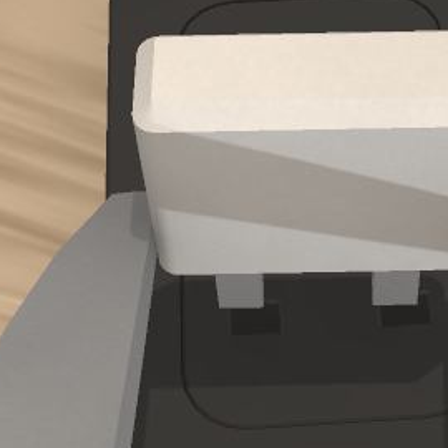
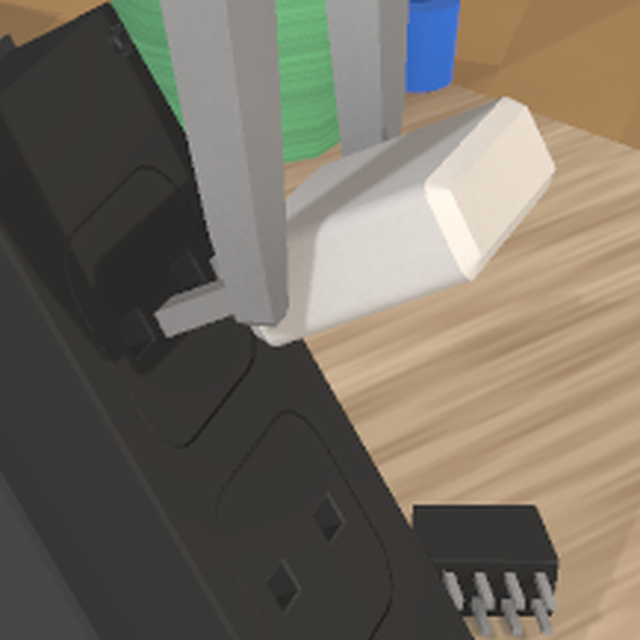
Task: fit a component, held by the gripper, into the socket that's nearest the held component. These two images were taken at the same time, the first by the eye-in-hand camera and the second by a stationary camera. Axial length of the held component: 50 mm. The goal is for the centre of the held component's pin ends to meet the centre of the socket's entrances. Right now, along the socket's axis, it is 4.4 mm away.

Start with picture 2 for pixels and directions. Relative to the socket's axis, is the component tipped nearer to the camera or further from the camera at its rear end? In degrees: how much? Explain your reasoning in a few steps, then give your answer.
If it were straight, the component would be seen about 62° from end-on
It's seen about 63° from end-on
Its rear end leans 63 - 62 = 1° further from the camera, so its tip points nearer to the camera
Answer: Further, 1 degree
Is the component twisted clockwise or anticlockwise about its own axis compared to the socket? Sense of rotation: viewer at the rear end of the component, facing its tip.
Clockwise
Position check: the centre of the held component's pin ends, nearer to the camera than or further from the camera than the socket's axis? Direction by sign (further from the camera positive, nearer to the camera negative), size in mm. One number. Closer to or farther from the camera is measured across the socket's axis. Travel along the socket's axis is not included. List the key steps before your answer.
Picture 2: tip at [193, 291], socket at [163, 303]
Picture 1: tip at [317, 296], socket at [330, 313]
Let g be the gap along the axis, d the offset away from picture 2's camera, and s the offset downward in picture 2
s ≈ 0.2 mm
In picture 2 it looks 4.7 mm out along the axis: 0.88 g + 0.47 d = 4.7
In picture 1 it looks -1.7 mm across the axis (right is positive): -0.98 d + 0.17 s = -1.7
Solving: g = 4.4 mm, d = 1.8 mm
Answer: 1.8
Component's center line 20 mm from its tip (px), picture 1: [316, 216]
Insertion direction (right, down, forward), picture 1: [0.01, 0.51, 0.86]
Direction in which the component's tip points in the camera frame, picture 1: [0.01, 0.56, 0.83]
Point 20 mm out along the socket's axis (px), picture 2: [278, 253]
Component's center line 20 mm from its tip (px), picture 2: [313, 248]
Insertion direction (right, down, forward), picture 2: [-0.73, 0.35, 0.59]
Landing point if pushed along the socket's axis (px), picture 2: [169, 301]
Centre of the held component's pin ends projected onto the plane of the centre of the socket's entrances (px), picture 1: [318, 310]
